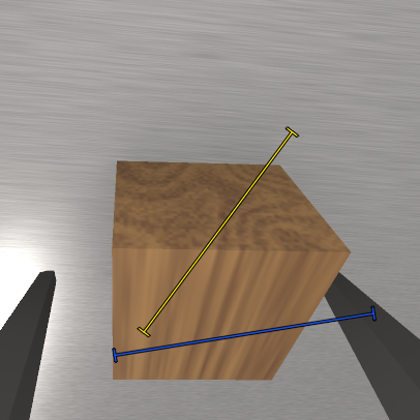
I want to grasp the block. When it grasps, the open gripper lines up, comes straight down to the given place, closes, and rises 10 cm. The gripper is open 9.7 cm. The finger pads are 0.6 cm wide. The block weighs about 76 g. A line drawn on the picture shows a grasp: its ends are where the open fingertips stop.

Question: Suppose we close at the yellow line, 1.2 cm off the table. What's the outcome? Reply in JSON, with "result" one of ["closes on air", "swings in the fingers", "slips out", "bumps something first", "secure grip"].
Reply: {"result": "secure grip"}
